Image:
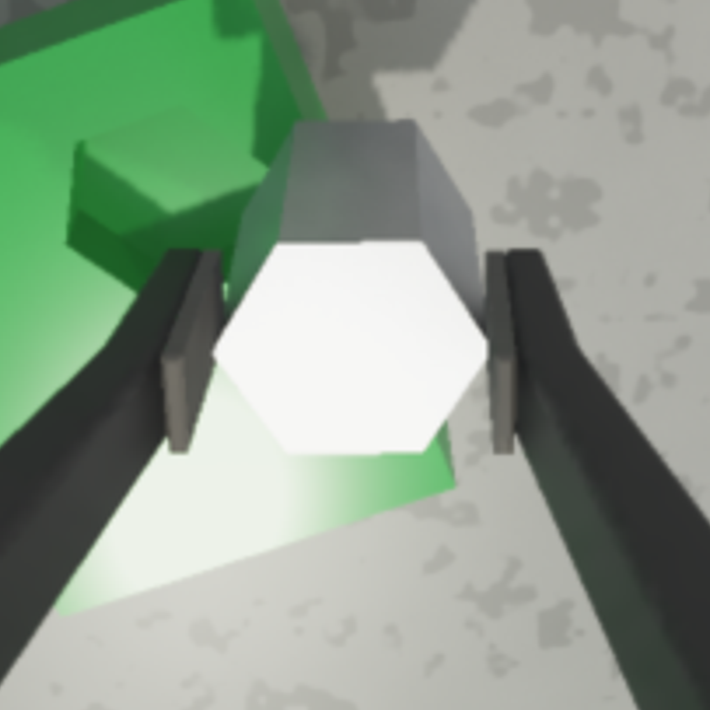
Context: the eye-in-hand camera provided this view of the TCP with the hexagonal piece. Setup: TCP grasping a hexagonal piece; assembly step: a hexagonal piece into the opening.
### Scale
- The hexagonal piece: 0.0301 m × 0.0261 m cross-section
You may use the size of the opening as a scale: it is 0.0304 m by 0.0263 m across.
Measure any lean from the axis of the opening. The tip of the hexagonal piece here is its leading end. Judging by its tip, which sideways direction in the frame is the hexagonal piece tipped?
Right

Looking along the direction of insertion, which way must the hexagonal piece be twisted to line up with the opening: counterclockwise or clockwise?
counterclockwise

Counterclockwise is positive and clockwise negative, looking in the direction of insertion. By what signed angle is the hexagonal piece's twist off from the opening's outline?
-19°

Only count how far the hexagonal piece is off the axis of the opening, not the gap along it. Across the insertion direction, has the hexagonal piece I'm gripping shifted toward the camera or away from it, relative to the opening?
It has shifted toward the camera.

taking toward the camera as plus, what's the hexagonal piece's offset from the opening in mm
+5.7 mm

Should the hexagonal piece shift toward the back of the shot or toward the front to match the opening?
Toward the back

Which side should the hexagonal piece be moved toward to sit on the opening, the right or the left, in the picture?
left

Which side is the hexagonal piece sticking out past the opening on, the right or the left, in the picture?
right
